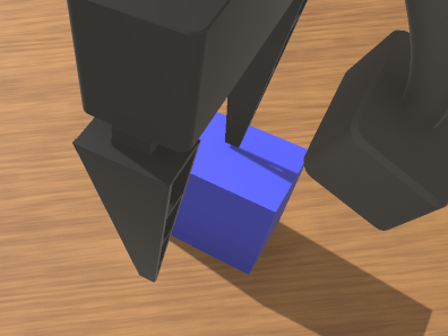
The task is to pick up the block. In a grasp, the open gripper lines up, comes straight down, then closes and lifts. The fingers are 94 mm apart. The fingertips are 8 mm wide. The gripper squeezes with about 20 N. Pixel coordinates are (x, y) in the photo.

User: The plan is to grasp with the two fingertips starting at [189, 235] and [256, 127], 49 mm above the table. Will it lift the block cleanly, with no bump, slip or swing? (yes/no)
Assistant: yes
